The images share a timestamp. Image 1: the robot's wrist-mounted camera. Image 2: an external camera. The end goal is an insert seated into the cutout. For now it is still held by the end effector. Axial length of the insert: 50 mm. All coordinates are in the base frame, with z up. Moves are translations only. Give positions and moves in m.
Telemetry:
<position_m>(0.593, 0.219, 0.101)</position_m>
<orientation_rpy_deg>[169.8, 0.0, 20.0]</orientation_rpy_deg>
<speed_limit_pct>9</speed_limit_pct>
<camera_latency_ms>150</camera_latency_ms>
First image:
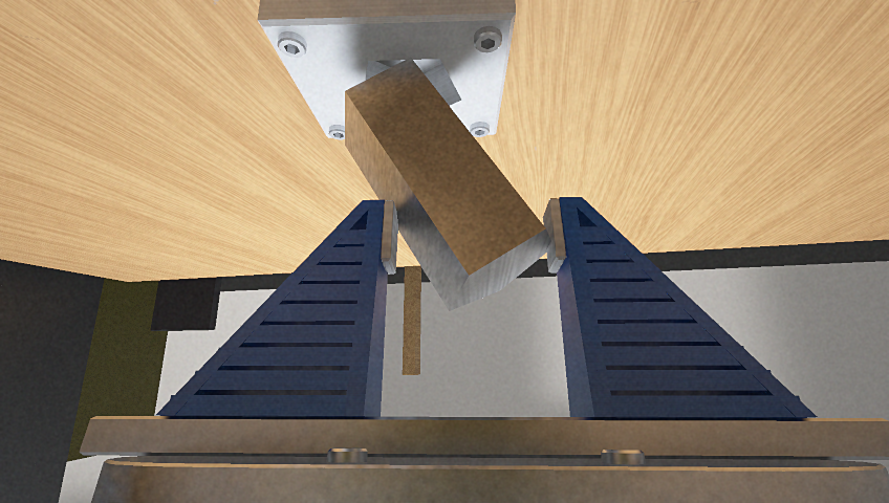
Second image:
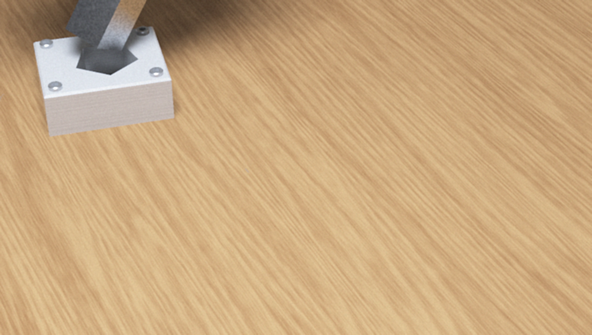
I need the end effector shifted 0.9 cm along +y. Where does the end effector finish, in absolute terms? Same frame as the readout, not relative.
(0.593, 0.228, 0.101)
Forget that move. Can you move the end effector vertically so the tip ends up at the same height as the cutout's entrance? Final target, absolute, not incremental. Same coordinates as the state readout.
(0.593, 0.219, 0.092)
